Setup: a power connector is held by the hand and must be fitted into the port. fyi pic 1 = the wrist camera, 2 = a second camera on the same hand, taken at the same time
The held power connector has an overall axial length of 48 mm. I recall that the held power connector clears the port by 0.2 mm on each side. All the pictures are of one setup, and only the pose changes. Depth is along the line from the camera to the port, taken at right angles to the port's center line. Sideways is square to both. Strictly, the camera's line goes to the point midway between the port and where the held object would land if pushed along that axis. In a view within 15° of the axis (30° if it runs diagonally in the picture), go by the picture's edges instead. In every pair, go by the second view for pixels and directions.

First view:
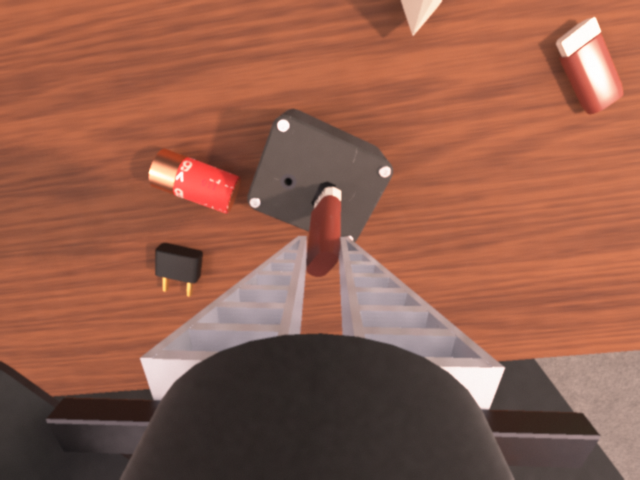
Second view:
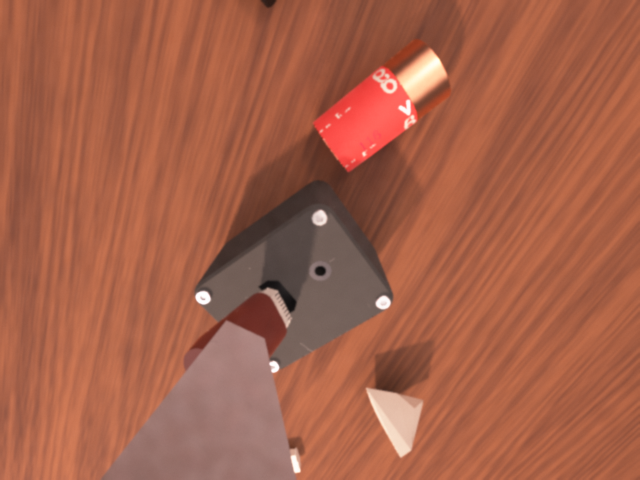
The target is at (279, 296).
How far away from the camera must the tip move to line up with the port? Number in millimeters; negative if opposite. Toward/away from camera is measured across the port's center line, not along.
-2.1
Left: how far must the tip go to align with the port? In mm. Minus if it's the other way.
-0.5
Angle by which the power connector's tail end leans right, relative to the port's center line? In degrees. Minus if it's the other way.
-16
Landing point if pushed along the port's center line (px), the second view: (277, 300)
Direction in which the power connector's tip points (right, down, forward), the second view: [0.25, -0.19, 0.95]

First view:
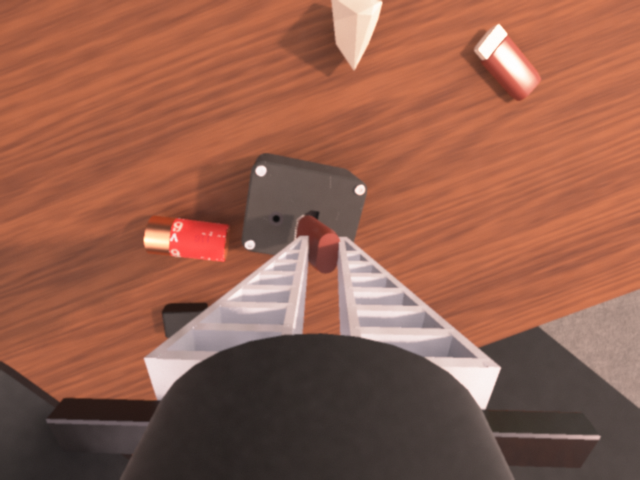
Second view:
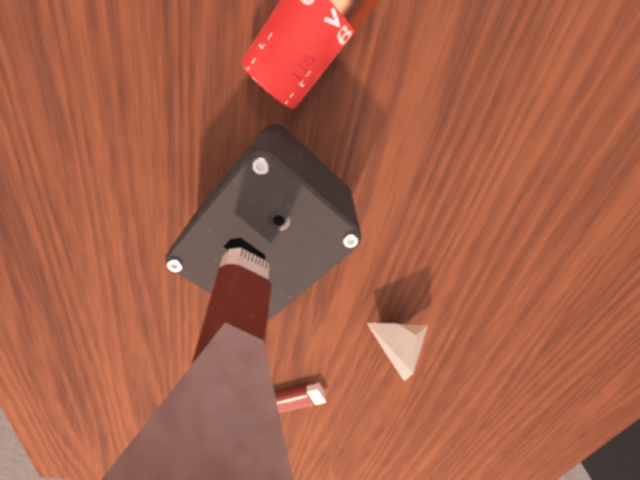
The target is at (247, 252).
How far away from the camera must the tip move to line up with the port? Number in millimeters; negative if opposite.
5.3
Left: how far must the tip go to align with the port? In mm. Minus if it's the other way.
1.6
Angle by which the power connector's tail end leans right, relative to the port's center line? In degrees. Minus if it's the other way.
4
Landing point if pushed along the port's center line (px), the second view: (254, 243)
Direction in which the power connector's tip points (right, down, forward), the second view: [-0.01, -0.69, 0.72]

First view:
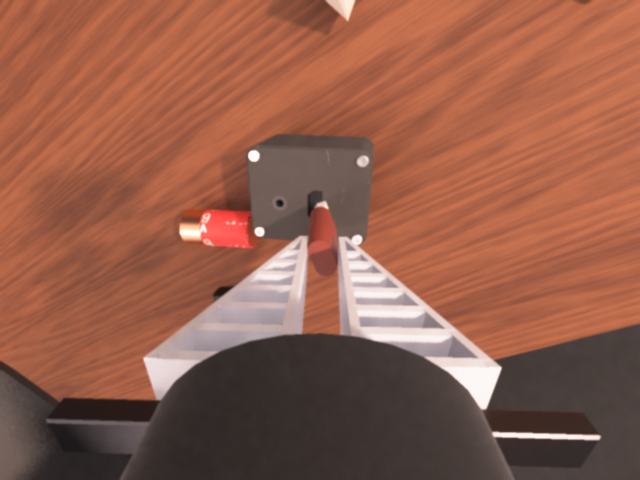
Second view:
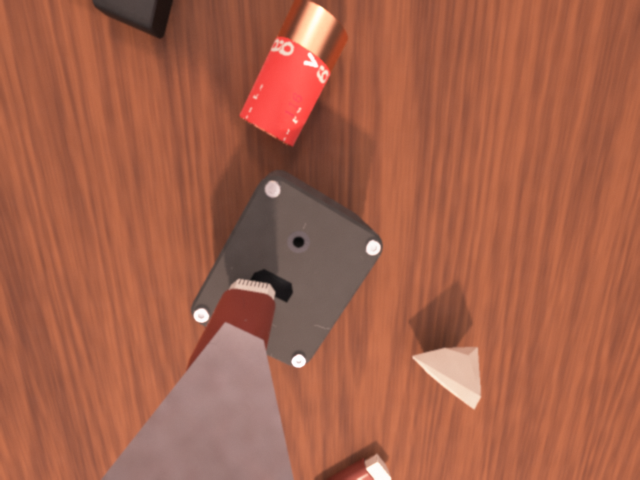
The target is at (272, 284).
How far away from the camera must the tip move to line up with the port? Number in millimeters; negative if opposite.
-3.3
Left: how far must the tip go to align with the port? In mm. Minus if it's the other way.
-7.2
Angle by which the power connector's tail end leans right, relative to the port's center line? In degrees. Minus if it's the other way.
-3
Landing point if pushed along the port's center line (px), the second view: (253, 288)
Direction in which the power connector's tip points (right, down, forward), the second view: [0.00, -0.38, 0.92]

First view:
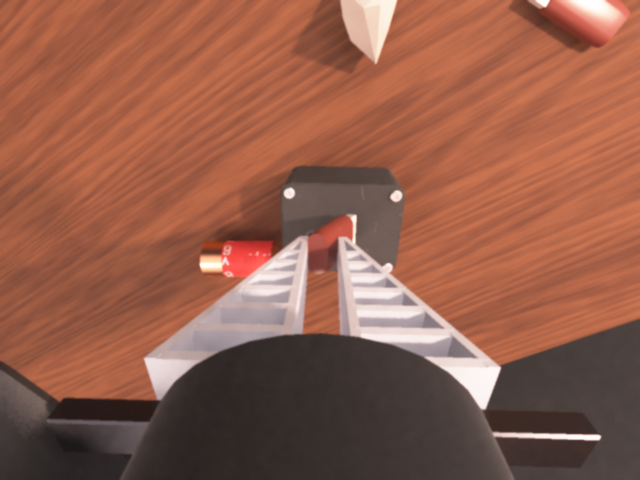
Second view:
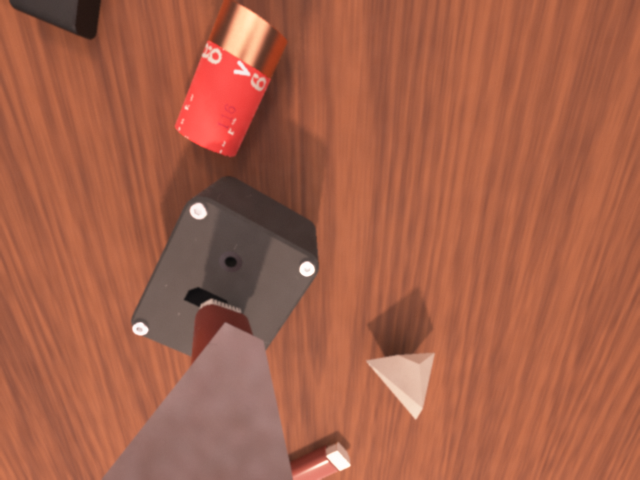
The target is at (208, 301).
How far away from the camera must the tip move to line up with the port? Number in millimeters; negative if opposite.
-0.5
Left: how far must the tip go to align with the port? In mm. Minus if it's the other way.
6.7
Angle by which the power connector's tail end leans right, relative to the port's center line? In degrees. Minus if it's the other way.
10
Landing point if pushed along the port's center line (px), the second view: (223, 309)
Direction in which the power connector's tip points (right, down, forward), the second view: [-0.33, -0.16, 0.93]

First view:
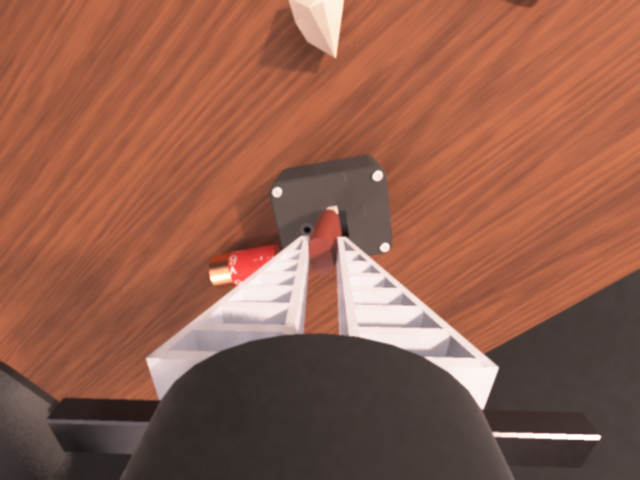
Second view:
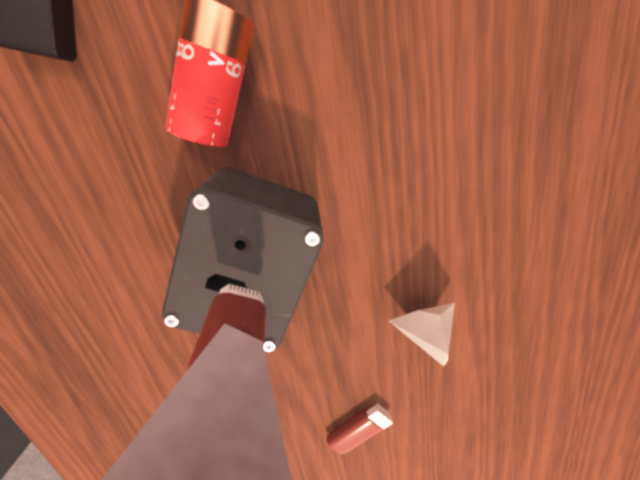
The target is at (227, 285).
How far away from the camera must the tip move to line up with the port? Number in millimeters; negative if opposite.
4.2
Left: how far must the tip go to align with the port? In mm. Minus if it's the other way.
6.9
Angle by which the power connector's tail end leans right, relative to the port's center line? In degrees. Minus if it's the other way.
2
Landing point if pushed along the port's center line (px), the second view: (245, 282)
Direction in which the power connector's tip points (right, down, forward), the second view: [-0.12, -0.32, 0.94]
